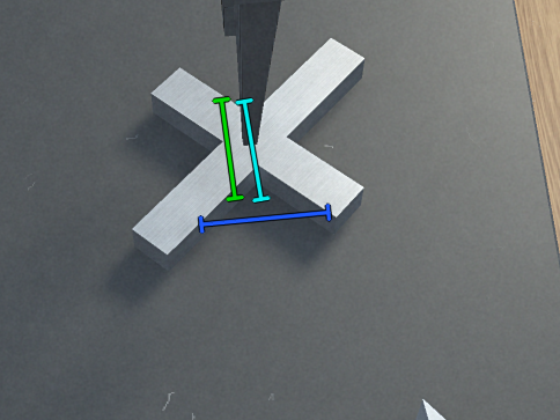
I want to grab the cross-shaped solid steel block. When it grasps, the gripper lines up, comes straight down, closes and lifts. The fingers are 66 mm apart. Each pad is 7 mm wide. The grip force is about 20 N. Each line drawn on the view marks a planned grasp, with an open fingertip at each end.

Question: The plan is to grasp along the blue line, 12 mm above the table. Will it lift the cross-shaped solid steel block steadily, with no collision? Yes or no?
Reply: No
